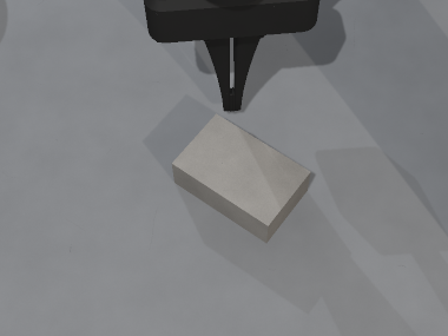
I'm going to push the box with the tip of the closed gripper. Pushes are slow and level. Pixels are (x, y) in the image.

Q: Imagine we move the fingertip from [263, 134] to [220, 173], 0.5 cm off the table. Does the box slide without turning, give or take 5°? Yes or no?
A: No
